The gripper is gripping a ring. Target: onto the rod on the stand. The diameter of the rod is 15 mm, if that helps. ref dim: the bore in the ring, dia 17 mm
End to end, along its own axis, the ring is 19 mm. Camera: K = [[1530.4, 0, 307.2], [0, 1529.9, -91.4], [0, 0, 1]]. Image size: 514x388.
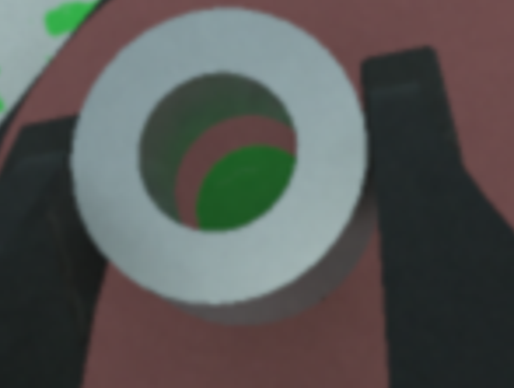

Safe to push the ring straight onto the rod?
Yes. It's lined up and straight, so push it straight on.
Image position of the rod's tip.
(257, 205)
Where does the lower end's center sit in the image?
(247, 187)
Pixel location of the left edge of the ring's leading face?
(116, 191)
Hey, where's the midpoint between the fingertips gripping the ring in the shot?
(238, 143)
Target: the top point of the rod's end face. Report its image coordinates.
(257, 145)
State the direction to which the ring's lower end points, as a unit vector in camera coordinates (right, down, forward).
[0.13, 0.37, 0.92]
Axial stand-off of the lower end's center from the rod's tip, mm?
9 mm
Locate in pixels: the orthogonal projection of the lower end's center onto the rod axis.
(245, 189)
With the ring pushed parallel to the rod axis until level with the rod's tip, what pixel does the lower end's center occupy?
(259, 203)
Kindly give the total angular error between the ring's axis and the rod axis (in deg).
1°
